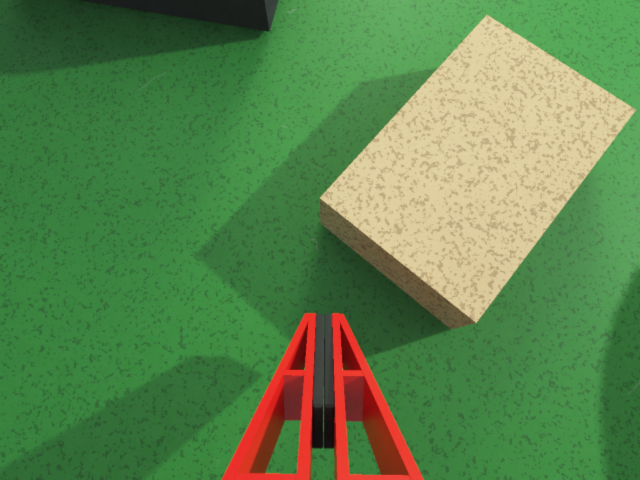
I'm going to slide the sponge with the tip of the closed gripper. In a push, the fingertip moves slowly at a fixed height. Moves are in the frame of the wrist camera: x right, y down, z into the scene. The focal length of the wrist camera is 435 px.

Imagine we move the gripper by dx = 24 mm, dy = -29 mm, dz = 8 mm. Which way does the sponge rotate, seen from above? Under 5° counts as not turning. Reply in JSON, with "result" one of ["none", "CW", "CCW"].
{"result": "none"}
